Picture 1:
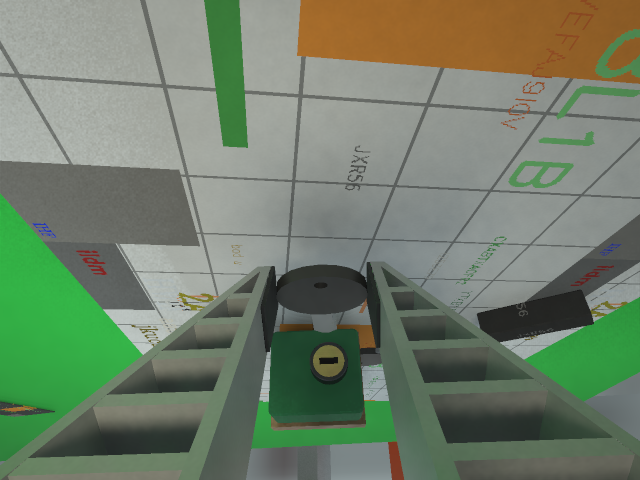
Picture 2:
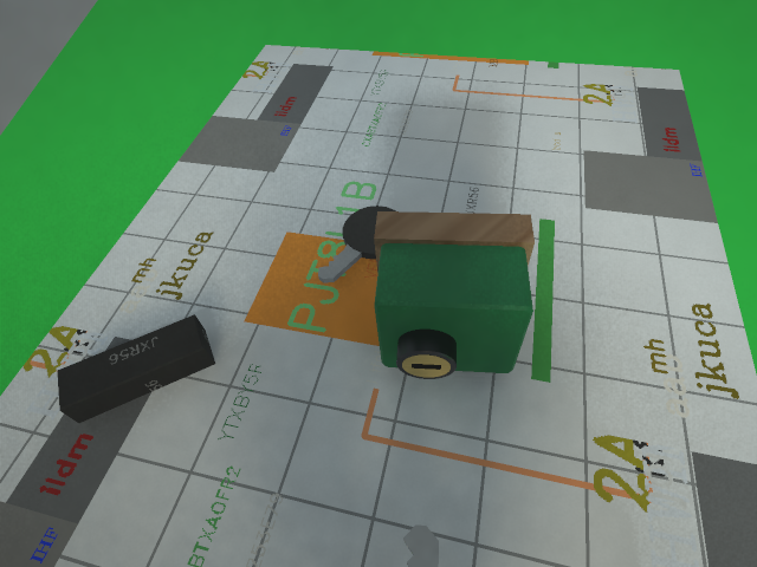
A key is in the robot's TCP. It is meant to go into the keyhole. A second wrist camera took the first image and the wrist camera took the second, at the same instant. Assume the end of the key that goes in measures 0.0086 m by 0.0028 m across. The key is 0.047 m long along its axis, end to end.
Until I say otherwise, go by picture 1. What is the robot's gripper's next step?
It's lined up and straight, so guide it straight in.
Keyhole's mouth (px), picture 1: (328,360)
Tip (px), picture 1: (325,328)
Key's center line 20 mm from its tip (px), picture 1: (323,308)
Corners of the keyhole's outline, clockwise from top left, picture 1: (319,357), (337,357), (338,363), (319,364)
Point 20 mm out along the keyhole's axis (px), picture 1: (327,347)
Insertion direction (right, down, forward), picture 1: [0.04, 0.55, 0.84]
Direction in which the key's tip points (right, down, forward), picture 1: [0.05, 0.55, 0.83]
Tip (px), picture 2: (420,526)
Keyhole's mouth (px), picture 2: (426,366)
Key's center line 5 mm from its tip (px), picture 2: (420,549)
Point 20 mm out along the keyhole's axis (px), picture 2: (423,432)
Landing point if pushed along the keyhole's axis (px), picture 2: (426,366)
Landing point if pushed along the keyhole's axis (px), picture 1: (328,360)

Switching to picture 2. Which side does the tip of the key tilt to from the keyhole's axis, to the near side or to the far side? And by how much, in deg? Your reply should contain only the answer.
0°
